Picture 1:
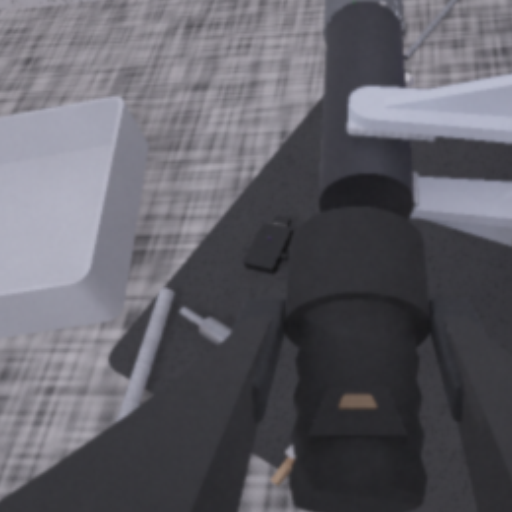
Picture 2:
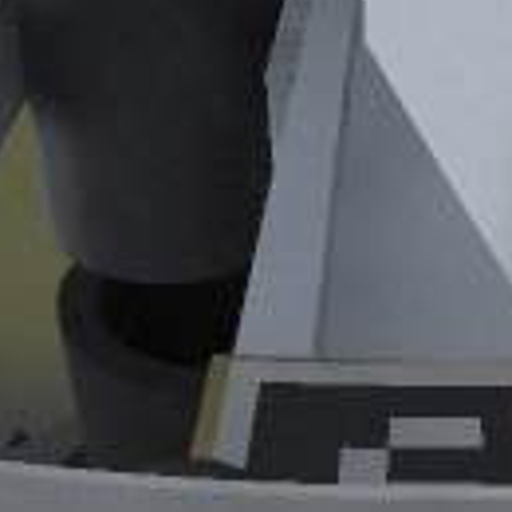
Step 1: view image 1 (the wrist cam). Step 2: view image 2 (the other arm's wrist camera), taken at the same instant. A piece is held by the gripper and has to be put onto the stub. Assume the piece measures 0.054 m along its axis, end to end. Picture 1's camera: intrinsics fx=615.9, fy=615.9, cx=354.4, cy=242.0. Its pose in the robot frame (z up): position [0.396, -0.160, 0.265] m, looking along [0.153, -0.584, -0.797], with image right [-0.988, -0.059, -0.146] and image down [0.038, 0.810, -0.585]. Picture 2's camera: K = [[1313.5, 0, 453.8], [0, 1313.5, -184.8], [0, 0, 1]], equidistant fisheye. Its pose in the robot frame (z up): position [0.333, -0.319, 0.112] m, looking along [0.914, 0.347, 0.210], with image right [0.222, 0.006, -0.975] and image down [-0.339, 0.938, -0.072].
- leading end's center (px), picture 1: x=357, y=248
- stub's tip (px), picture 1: x=366, y=205
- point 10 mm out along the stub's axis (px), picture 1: x=367, y=240
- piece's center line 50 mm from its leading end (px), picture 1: x=357, y=477
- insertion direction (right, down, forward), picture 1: [0.00, -0.81, 0.59]
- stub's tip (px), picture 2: x=175, y=206
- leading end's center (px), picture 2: x=219, y=287
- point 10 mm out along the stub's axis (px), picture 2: x=186, y=297
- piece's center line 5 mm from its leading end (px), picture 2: x=224, y=329
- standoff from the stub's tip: 10 mm
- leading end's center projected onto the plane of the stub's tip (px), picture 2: x=209, y=194
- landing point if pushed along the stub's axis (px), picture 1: x=357, y=212

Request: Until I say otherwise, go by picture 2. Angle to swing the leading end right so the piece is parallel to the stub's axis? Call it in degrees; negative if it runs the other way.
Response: 0

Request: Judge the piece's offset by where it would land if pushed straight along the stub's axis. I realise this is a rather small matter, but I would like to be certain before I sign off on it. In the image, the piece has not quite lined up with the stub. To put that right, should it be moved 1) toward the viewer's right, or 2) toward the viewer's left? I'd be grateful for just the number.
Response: 2

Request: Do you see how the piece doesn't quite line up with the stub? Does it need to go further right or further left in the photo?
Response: It needs to go further left.

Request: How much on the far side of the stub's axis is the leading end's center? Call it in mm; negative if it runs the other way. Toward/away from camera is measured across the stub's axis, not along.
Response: 1

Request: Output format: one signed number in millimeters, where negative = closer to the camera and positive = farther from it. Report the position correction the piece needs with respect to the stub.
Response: -1
